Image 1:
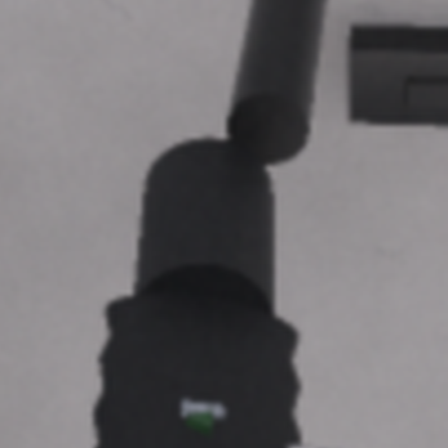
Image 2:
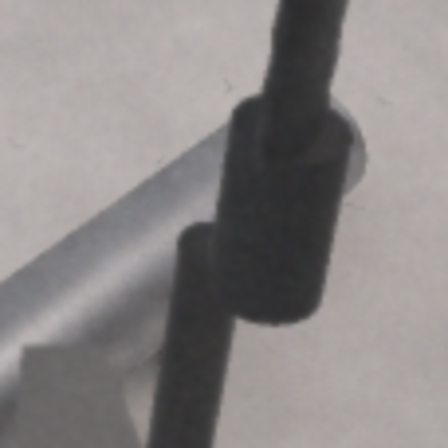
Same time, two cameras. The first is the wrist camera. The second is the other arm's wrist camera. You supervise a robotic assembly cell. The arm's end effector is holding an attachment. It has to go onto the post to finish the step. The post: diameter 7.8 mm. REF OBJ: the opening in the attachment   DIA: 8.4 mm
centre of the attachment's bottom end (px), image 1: [208, 192]
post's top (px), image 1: [267, 129]
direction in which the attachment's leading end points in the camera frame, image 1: [-0.02, -0.46, 0.89]
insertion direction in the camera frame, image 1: [0.07, -0.47, 0.88]
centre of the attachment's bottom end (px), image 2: [263, 287]
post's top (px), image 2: [213, 246]
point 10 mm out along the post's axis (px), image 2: [225, 176]
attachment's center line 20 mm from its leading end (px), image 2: [291, 127]
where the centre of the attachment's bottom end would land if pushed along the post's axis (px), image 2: [261, 296]
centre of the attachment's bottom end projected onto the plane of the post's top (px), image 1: [210, 184]
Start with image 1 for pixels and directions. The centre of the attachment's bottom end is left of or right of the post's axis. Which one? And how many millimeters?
4.3 mm left
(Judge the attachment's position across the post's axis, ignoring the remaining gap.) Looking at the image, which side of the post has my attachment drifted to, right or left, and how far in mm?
Left, 4.3 mm
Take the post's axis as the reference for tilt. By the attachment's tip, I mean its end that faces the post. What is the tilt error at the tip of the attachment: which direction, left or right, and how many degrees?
Left, 5°
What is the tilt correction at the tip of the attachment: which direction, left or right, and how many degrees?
Right, 5°
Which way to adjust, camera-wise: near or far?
Near.
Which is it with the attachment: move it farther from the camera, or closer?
Move it closer to the camera, 7.1 mm.
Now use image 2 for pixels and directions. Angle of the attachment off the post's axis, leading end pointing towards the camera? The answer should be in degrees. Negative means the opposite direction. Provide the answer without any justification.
5
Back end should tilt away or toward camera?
toward
